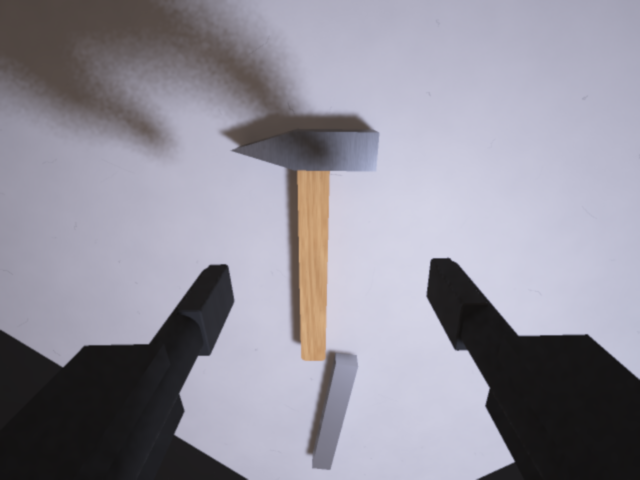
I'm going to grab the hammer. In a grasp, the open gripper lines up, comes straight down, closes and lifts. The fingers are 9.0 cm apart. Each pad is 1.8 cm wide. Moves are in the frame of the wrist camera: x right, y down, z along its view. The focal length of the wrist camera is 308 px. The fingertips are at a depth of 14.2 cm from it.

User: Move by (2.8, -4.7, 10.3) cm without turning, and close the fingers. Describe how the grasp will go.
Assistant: A finger hits the hammer on the way in.
